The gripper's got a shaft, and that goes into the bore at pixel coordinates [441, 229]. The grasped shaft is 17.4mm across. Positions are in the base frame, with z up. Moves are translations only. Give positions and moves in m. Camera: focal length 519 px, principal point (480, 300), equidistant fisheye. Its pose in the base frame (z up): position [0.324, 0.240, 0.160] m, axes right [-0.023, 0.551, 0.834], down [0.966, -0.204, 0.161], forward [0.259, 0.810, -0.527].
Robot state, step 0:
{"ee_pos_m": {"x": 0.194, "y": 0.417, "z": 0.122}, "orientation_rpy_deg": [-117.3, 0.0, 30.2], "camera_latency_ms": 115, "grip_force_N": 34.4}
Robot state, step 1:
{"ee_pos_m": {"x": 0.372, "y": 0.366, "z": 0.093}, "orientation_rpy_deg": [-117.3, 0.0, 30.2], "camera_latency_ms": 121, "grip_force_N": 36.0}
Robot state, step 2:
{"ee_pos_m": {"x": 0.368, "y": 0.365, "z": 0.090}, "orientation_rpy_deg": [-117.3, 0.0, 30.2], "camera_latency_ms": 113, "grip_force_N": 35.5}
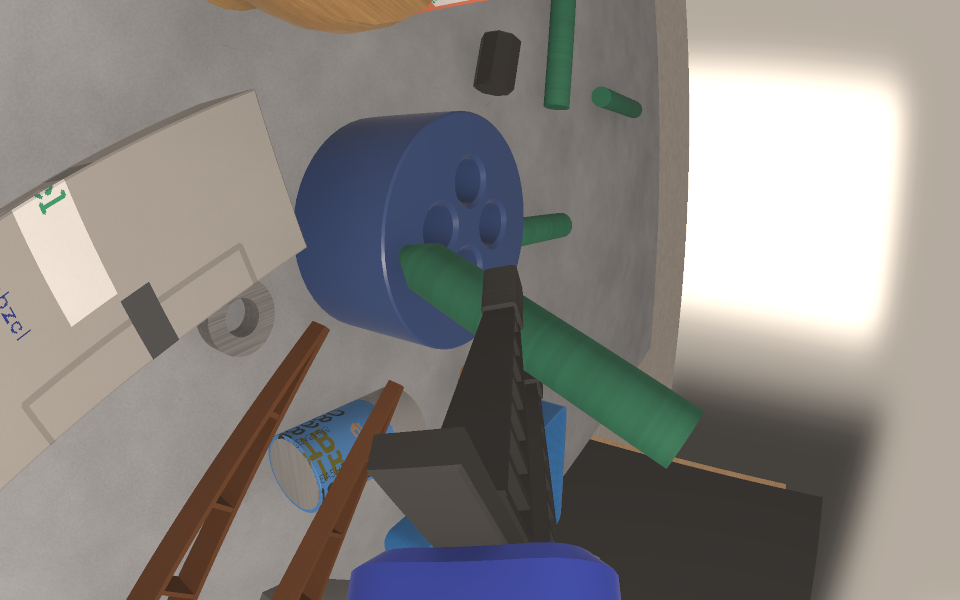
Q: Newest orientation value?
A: [-117.3, 0.0, 30.2]
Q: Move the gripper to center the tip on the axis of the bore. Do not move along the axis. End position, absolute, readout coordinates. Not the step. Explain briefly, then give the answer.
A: Now at {"x": 0.368, "y": 0.365, "z": 0.090}
Move by {"x": -0.006, "y": 0.021, "z": 0.000}
x: 0.368 - 0.006 = 0.362
y: 0.365 + 0.021 = 0.386
z: 0.090 + 0.000 = 0.090
Final answer: {"x": 0.362, "y": 0.386, "z": 0.090}
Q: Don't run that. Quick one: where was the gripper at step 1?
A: {"x": 0.372, "y": 0.366, "z": 0.093}
